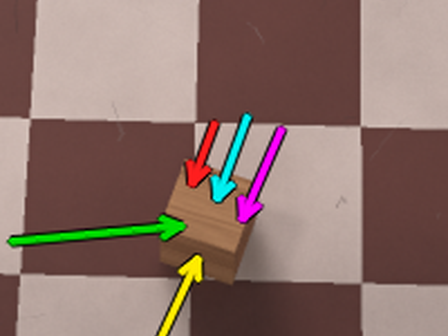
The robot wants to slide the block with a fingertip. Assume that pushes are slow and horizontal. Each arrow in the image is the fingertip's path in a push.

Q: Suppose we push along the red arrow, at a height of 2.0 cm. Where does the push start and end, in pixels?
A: From (214, 123) to (192, 183)

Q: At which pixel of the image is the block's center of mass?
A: (209, 223)

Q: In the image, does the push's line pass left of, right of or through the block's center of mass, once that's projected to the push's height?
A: Left of it

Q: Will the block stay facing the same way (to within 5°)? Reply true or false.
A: false
